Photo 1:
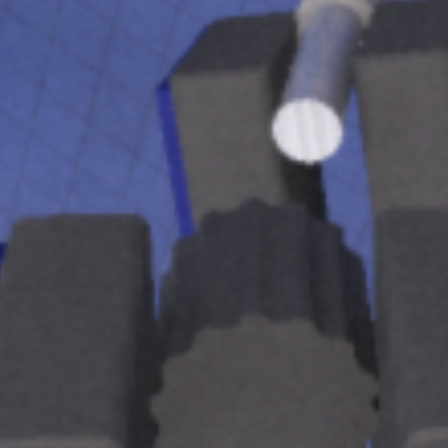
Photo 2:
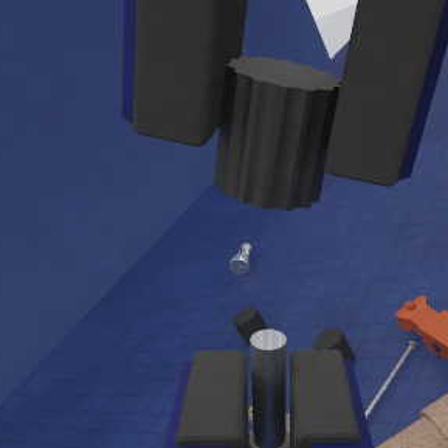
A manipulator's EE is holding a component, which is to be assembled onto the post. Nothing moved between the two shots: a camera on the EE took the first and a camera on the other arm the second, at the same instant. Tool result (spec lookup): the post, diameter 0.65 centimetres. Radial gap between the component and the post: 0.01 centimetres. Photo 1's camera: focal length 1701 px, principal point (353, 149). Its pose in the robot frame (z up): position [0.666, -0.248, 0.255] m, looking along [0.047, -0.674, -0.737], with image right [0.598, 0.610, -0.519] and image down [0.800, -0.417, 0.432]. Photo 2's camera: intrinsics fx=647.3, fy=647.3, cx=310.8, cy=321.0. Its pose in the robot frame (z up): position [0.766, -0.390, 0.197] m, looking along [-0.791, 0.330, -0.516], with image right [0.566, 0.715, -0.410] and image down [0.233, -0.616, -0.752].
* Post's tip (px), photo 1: (307, 130)
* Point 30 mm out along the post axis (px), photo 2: (266, 180)
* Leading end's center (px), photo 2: (267, 187)
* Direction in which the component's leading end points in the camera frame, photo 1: [-0.05, -0.43, 0.90]
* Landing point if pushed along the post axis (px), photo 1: (308, 130)
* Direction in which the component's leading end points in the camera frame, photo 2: [-0.18, 0.83, 0.54]
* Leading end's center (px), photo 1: (264, 291)
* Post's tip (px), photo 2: (268, 339)
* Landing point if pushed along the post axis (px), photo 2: (269, 339)
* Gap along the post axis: 28.9 mm
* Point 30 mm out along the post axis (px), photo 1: (260, 298)
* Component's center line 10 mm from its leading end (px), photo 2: (277, 123)
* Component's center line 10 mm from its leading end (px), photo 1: (265, 359)
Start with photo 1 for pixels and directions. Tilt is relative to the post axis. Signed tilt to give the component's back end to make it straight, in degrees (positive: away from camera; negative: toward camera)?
+4°
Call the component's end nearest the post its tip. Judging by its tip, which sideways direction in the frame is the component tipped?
Left
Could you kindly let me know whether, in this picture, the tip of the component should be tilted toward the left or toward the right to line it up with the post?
The tip should be tilted toward the right.
